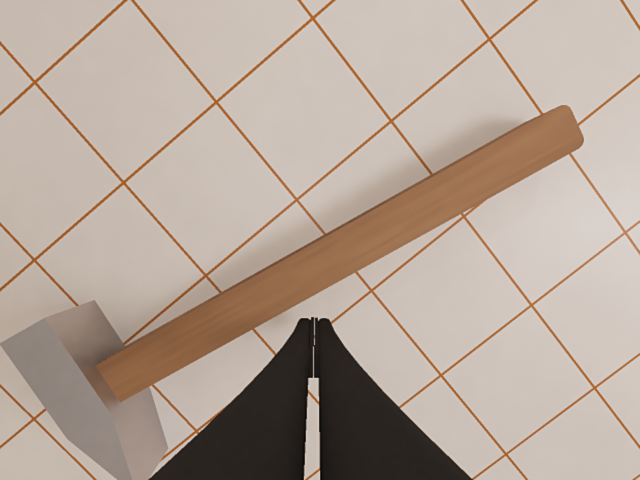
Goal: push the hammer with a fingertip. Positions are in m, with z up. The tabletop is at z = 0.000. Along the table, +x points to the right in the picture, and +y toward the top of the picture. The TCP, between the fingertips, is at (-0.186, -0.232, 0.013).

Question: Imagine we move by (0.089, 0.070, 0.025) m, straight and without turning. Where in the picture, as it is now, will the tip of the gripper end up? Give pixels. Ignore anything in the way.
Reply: (580, 152)

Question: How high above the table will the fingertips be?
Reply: 0.039 m

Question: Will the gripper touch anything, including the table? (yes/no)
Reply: no

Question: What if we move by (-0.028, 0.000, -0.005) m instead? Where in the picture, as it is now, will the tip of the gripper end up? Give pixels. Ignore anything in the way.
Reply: (254, 322)

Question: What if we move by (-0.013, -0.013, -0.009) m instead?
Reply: (287, 344)
